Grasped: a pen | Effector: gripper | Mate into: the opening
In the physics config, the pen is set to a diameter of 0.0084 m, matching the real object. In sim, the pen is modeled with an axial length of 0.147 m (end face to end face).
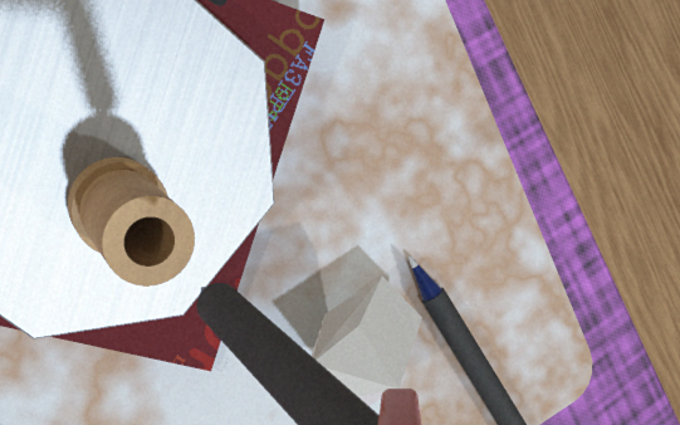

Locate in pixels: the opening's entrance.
[149, 241]
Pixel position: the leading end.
[202, 288]
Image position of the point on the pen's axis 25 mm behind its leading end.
[230, 315]
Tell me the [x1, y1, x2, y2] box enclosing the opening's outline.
[123, 216, 174, 266]
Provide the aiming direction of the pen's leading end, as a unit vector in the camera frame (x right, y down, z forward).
[-0.36, -0.12, 0.93]
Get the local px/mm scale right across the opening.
4.4
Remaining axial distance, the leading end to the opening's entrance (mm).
38.1 mm
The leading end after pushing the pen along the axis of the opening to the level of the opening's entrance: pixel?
[165, 248]
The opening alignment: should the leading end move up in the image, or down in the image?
Up
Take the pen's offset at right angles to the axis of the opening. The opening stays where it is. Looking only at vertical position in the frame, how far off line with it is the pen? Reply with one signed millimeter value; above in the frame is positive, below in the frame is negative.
-1.9 mm
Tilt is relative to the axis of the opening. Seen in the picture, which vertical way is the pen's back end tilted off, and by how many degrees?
Up, 3°
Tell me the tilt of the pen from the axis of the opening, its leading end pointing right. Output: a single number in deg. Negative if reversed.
+1
